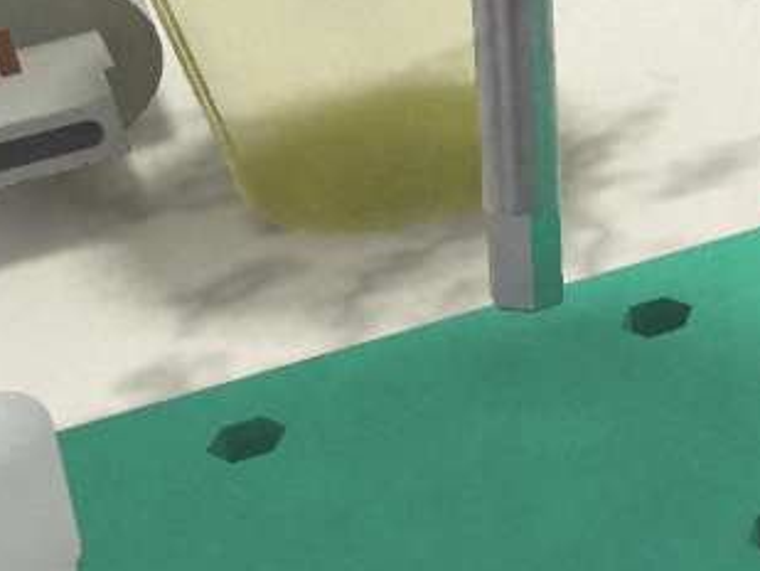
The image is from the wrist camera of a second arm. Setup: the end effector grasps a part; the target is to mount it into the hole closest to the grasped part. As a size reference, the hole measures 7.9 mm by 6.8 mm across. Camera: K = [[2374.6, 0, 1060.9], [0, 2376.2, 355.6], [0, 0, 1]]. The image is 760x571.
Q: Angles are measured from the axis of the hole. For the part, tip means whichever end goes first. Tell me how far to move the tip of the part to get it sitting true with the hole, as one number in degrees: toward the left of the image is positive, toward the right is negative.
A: -9°
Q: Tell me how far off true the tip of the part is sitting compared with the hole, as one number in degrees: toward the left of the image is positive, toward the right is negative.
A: 9°
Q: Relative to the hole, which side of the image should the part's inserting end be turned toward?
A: Right
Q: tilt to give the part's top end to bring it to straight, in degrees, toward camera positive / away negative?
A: +12°
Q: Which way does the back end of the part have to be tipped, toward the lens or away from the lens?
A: Toward the lens
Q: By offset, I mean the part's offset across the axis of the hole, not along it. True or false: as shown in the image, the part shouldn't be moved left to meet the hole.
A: True
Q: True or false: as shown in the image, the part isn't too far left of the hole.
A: False
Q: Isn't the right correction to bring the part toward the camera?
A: No
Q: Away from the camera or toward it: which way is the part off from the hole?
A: toward
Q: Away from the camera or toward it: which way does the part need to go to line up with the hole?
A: away
